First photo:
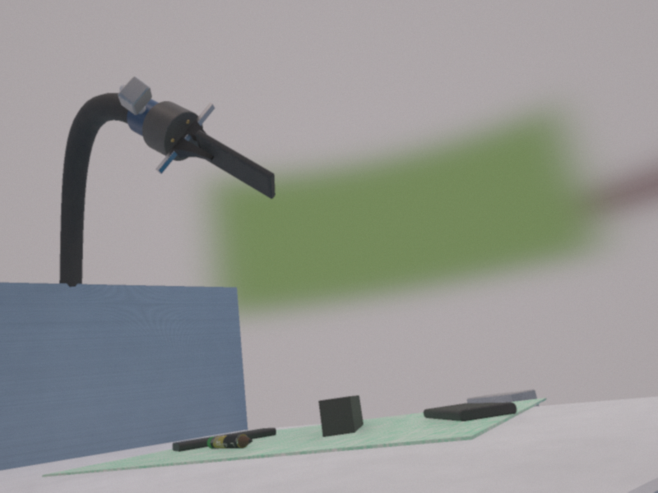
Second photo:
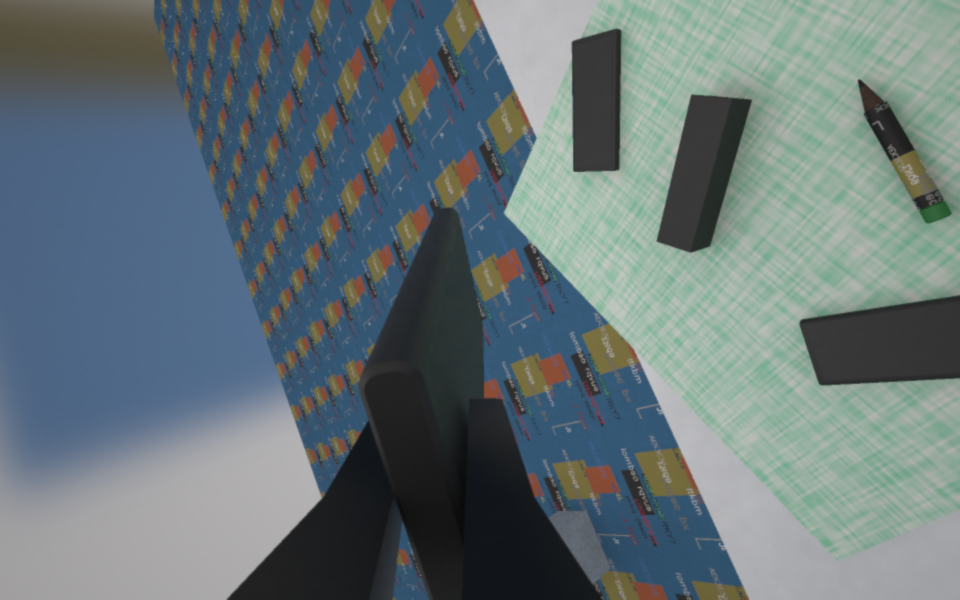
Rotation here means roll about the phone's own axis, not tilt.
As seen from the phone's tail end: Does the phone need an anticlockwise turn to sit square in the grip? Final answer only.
No
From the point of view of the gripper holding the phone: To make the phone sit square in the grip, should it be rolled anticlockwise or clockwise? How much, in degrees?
12° clockwise
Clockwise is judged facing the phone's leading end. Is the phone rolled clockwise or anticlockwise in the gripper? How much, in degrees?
12° clockwise
